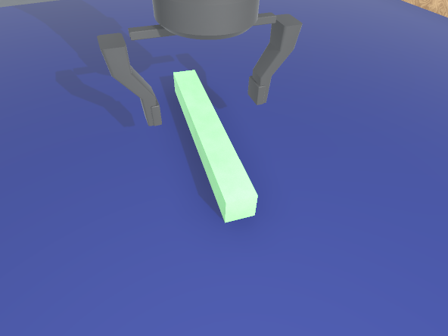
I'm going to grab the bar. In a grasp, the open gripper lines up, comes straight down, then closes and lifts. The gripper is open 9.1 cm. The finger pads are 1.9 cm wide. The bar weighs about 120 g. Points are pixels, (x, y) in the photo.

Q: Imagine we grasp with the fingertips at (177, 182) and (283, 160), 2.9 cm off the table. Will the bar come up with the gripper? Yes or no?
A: No
